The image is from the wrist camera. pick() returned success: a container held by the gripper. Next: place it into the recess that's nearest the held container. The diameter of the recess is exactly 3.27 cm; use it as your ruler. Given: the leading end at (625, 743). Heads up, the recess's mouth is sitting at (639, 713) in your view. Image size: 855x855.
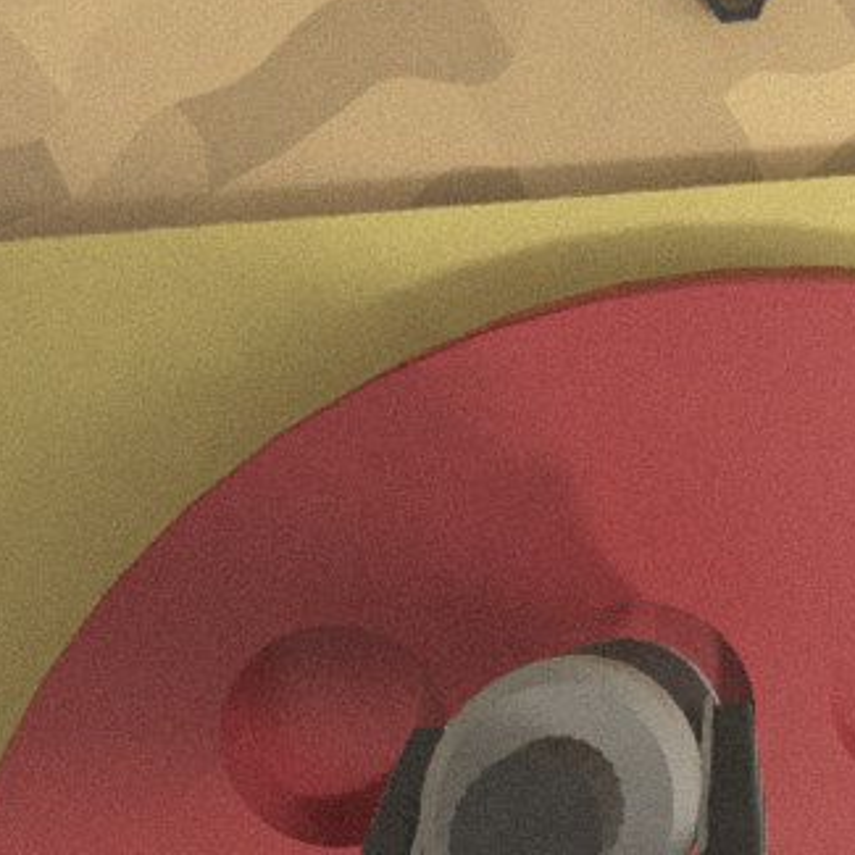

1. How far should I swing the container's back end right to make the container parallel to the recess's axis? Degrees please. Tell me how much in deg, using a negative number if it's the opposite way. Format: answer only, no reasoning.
+6
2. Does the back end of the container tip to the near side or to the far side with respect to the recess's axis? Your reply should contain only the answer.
Near side
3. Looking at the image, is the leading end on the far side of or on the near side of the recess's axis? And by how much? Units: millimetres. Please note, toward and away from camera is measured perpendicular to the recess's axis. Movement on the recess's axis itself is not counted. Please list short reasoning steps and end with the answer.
Leading end at (625, 743), recess at (639, 713)
Gap along the axis ≈ 11.9 mm
Pushed straight in, it lands at (638, 701)
Its miss has a component of 12.0 px to the near side
Scale that way ≈ 6.85 px/mm
Offset = 12.0 / 6.85 = 1.8 mm
So: 1.8 mm to the near side
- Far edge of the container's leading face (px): (594, 833)
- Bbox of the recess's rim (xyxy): [524, 601, 755, 824]
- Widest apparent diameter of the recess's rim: 231 px
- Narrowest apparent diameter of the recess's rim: 222 px
